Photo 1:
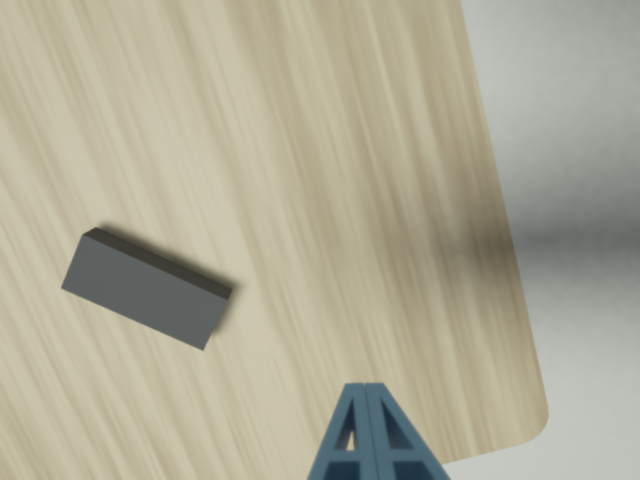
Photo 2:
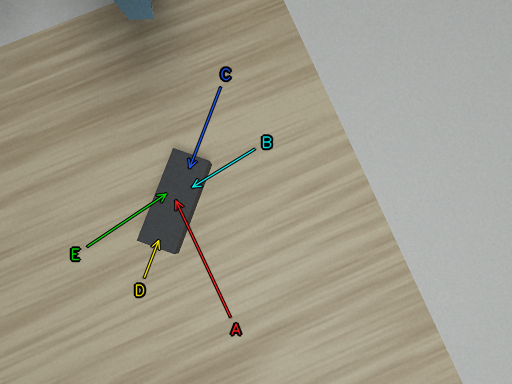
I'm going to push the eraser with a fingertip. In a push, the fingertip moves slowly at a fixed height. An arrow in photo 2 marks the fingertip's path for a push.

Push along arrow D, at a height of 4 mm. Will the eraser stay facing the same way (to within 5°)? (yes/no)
yes
